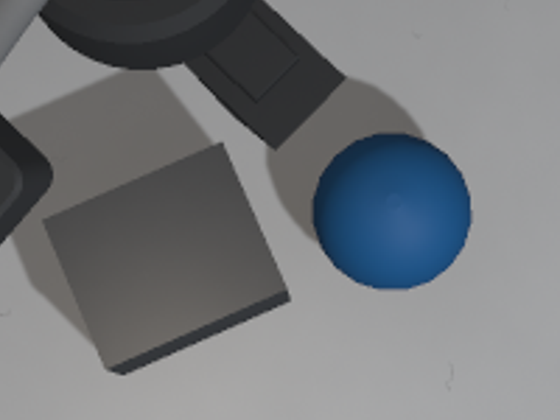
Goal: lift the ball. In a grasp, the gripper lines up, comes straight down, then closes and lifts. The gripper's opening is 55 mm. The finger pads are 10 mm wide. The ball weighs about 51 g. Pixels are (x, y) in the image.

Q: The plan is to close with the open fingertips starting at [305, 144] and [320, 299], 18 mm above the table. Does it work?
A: No.
